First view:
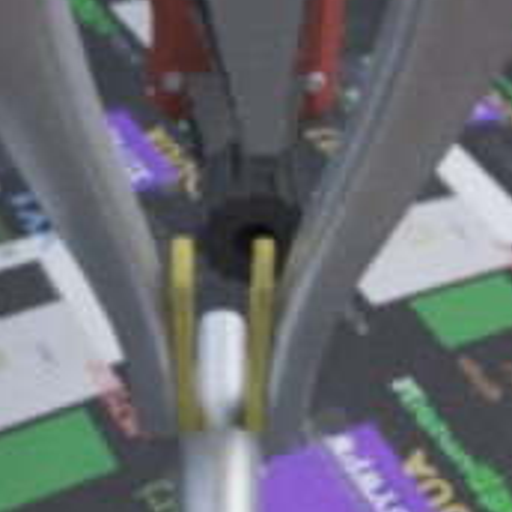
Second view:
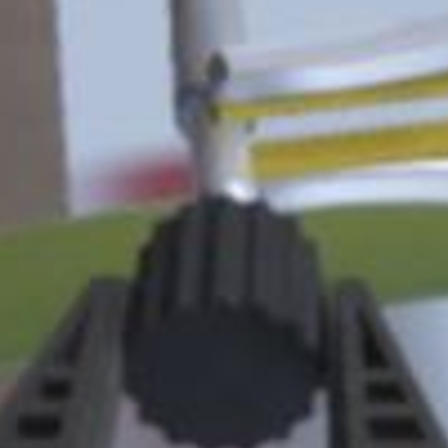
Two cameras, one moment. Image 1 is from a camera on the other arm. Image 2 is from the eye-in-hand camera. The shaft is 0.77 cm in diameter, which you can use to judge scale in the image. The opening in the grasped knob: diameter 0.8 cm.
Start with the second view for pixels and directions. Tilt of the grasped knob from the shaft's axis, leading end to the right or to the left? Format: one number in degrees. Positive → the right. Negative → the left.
5
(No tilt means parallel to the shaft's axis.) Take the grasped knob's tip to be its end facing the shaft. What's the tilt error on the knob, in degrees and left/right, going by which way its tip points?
5° right
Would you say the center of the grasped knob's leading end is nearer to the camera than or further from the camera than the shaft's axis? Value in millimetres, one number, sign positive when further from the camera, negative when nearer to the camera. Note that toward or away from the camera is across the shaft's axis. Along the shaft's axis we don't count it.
-5.8
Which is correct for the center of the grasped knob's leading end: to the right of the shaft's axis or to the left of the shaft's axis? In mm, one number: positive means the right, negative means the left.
-0.2
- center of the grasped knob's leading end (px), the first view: (256, 240)
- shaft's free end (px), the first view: (221, 323)
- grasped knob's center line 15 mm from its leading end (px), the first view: (253, 192)
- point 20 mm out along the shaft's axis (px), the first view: (222, 239)
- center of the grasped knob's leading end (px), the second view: (229, 270)
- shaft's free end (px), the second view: (226, 213)
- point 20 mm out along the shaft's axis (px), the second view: (235, 309)
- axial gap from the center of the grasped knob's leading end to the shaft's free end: 20.6 mm
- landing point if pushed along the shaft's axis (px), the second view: (220, 174)
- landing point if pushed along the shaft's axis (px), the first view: (257, 326)
